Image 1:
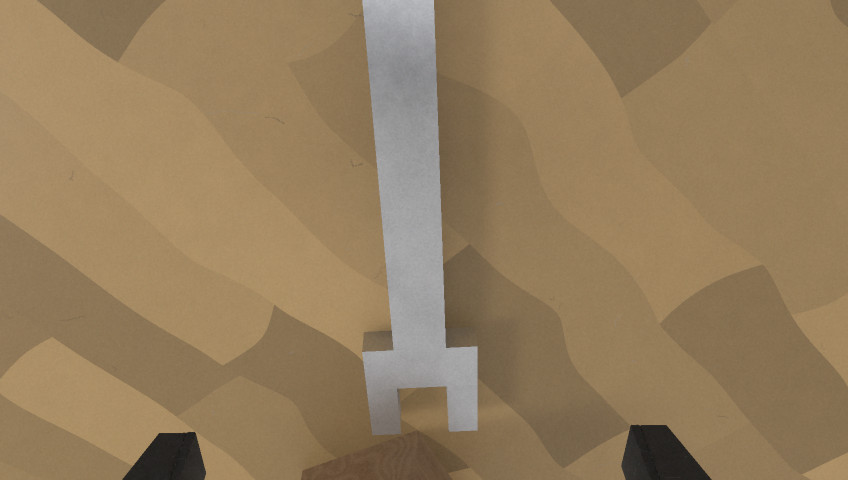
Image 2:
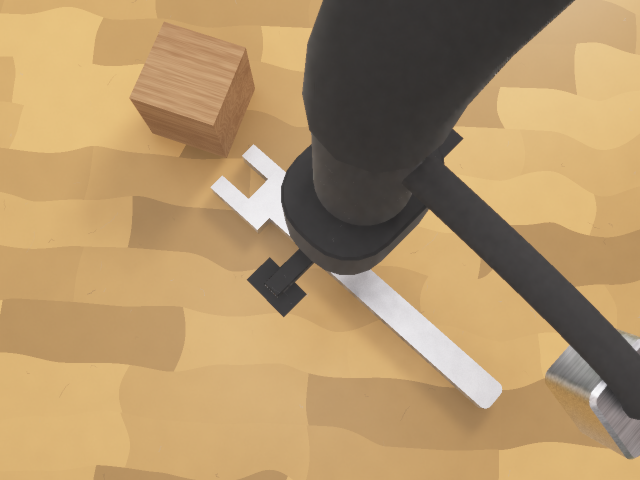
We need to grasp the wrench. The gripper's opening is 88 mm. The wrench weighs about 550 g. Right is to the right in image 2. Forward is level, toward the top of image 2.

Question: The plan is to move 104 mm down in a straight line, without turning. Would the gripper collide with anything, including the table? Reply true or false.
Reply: false
